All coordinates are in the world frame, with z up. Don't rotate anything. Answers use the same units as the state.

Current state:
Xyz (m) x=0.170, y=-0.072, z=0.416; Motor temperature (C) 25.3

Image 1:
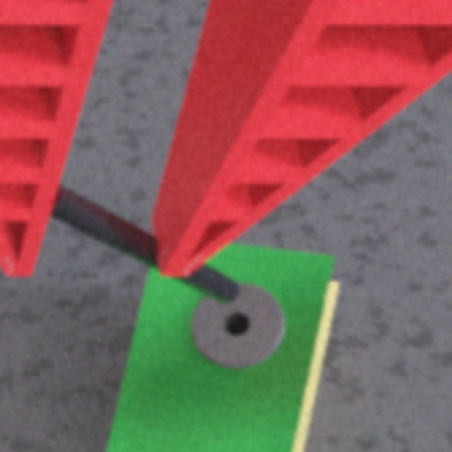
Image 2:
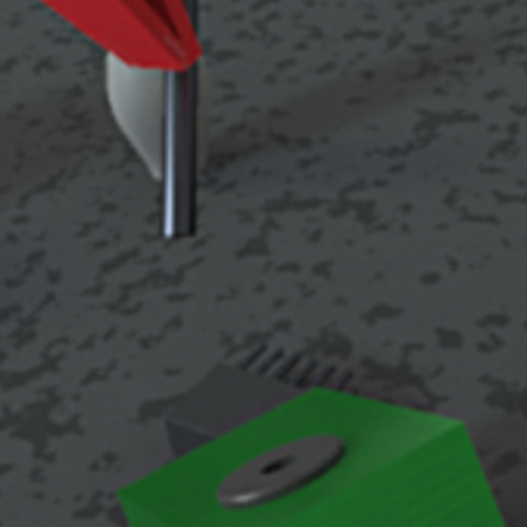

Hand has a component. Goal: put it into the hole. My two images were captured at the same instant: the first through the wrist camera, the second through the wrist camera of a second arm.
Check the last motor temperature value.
25.3 C
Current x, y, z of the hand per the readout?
x=0.170, y=-0.072, z=0.416
